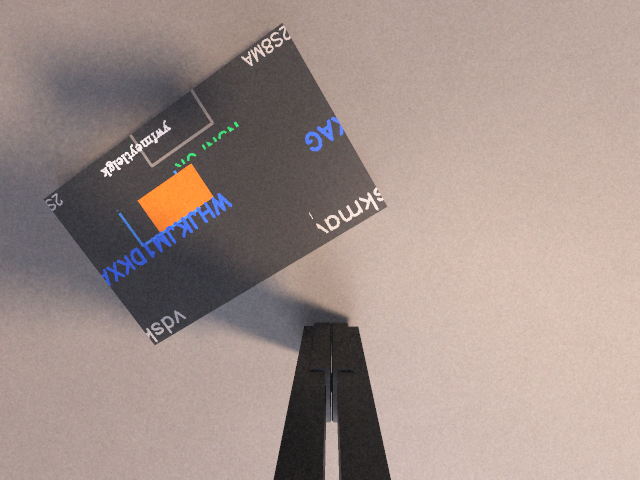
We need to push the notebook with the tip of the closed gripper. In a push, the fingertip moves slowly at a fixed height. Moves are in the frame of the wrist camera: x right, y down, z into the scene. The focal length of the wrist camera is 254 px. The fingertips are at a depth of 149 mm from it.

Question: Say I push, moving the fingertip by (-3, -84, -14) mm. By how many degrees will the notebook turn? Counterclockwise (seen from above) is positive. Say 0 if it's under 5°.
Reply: 23

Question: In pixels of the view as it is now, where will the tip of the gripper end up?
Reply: (326, 196)
